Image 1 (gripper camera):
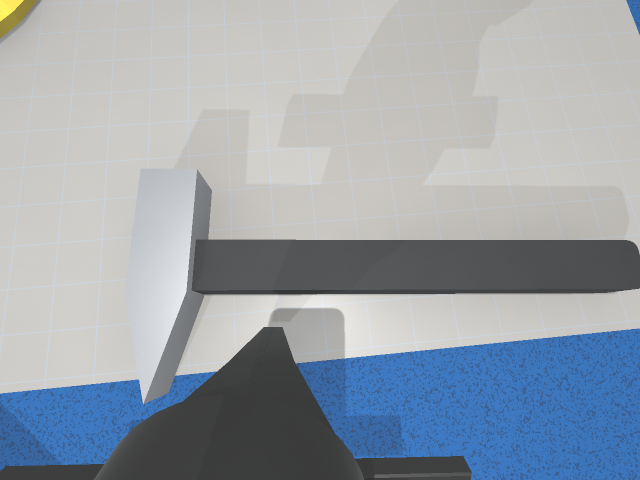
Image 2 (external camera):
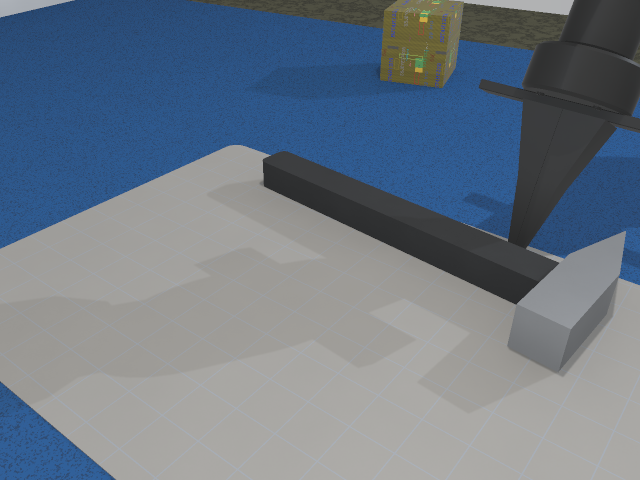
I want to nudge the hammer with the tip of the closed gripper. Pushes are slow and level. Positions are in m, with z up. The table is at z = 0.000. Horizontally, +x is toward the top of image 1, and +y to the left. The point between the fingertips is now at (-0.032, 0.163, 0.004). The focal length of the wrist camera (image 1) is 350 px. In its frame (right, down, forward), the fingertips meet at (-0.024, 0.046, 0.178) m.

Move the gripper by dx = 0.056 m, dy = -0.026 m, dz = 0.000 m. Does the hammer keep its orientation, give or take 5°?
No.
